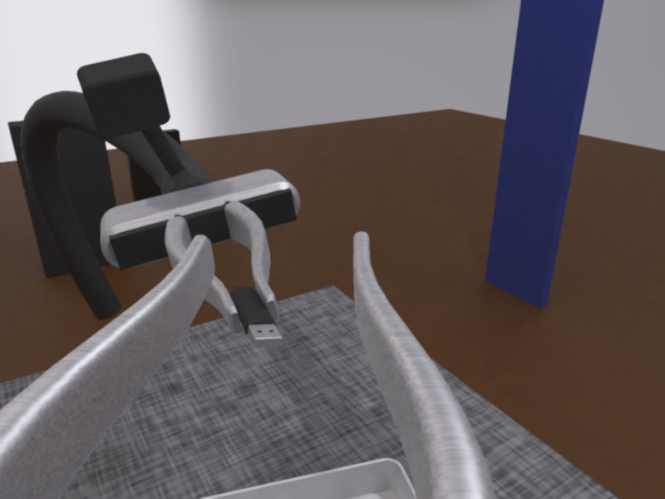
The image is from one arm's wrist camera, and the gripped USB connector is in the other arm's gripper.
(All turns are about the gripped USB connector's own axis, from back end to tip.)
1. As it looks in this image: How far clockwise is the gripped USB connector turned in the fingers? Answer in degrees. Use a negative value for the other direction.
19
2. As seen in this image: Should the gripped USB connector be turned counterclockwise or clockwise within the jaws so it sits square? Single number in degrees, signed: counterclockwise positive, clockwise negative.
19
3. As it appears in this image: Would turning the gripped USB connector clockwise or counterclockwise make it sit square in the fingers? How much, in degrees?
Counterclockwise, 19 deg
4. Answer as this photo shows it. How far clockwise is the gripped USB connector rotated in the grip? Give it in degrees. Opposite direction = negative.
19
